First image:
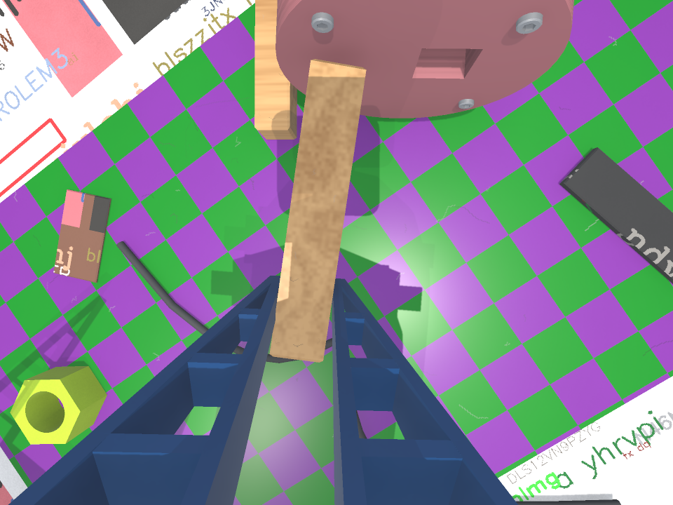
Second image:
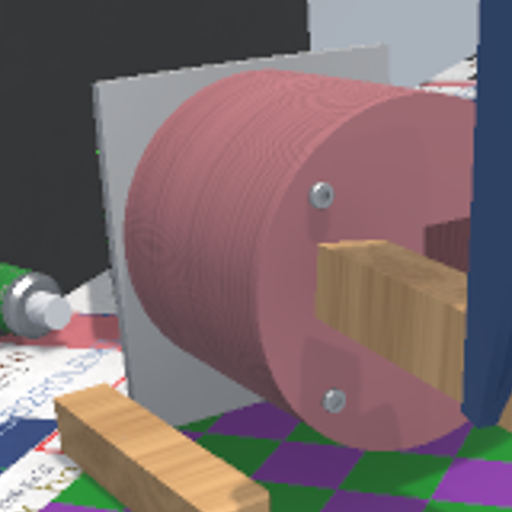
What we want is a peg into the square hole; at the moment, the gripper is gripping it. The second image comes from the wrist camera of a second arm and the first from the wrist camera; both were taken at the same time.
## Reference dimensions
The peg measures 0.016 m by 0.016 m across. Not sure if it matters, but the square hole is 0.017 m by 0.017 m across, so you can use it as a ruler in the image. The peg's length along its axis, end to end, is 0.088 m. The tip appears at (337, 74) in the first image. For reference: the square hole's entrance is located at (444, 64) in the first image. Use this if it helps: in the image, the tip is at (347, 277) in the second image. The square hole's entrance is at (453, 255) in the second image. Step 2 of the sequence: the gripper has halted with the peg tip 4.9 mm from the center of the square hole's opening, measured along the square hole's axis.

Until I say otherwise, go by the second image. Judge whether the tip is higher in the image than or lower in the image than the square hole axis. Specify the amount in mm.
12.5 mm lower

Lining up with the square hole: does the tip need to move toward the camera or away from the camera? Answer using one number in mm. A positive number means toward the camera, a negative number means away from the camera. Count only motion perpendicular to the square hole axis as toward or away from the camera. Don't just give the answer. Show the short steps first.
The second image: tip at (347, 277), square hole at (453, 255)
The first image: tip at (337, 74), square hole at (444, 64)
Let g be the gap along the axis, d the offset away from the second image's camera, and s the offset downward in the second image
s ≈ 12.5 mm
In the second image it looks -20.2 mm out along the axis: 0.65 g + 0.76 d - 0.03 s = -20.2
In the first image it looks -31.3 mm across the axis (right is positive): 0.77 d - 0.64 s = -31.3
Solving: g = 4.9 mm, d = -30.3 mm
So: -30.3

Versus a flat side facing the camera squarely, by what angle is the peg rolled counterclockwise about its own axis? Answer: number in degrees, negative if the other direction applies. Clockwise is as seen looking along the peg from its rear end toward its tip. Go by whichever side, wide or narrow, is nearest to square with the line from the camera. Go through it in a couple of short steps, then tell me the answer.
Across its tip, its midline runs from (346, 308) to (349, 245)
Square to the camera, that would run from (333, 305) to (362, 248)
So it's rolled about 27° counterclockwise
So: 27

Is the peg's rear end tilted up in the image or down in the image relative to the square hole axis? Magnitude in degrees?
2° down

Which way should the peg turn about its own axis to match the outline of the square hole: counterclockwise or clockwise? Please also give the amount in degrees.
7° counterclockwise

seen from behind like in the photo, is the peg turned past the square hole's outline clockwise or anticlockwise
clockwise

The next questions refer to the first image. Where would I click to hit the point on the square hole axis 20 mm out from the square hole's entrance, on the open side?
(440, 130)

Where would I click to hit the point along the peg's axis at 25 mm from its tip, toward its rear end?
(326, 156)

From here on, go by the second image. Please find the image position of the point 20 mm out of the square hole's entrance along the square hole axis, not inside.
(509, 274)

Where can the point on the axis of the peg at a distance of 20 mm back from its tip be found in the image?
(394, 300)

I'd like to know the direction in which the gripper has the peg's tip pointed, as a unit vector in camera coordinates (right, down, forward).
[-0.49, -0.31, 0.82]

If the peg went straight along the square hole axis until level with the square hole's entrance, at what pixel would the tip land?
(335, 272)

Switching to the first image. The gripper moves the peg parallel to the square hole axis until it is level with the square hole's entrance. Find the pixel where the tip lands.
(338, 58)
